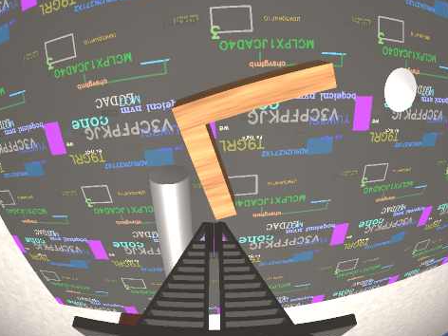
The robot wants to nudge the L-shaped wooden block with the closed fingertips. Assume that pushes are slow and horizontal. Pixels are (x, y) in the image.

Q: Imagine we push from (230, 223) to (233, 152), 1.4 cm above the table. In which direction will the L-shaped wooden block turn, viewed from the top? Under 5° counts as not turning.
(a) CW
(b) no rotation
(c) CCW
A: b
